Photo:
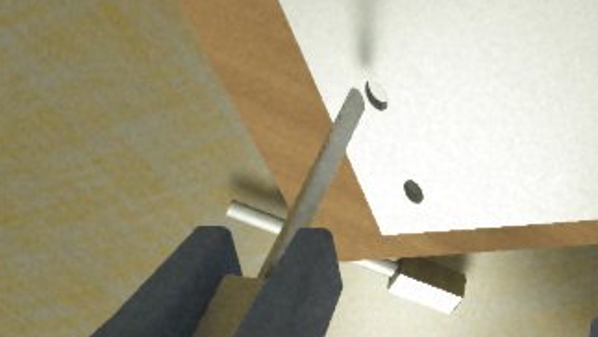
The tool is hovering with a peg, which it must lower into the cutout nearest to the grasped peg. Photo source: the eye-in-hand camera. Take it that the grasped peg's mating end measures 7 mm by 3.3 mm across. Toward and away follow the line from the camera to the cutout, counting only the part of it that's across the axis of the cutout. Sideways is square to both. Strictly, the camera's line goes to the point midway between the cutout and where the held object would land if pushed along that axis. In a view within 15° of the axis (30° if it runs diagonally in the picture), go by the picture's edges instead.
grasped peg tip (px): (356, 101)
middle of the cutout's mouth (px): (376, 95)
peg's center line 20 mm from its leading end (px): (325, 166)
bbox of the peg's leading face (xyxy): [348, 87, 364, 114]
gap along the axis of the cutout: 5.3 mm
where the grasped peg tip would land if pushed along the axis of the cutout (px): (361, 85)
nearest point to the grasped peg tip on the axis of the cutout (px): (371, 111)
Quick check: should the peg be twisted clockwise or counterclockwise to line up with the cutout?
counterclockwise
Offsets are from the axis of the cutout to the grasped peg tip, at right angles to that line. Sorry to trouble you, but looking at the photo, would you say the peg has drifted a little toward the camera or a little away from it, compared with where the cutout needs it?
toward
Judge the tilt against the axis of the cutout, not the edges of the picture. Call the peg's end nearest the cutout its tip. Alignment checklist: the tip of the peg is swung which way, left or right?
right
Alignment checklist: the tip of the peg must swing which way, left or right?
left
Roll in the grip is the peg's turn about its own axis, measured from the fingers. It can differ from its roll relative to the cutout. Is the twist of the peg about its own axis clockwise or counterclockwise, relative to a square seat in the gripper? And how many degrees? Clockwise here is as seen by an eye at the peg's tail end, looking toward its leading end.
5° clockwise
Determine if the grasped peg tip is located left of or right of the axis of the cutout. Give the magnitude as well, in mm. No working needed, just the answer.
3.4 mm left
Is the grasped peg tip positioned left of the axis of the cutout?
yes
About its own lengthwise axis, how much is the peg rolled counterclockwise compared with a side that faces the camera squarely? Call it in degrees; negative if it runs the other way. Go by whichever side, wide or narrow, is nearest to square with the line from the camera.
27
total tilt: 6°
